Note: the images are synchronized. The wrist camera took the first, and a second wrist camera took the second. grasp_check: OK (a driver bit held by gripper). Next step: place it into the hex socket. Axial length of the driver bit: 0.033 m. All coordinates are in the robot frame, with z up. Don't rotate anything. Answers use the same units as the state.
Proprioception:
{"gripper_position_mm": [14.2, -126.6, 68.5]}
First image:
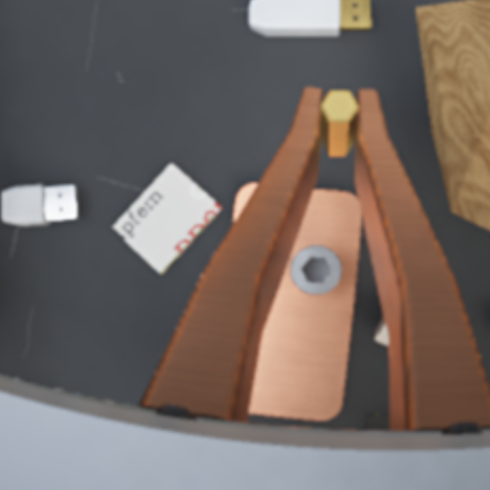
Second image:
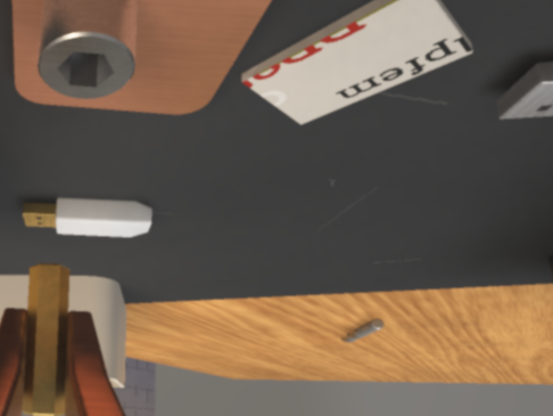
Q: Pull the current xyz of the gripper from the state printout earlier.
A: [14.2, -126.6, 68.5]
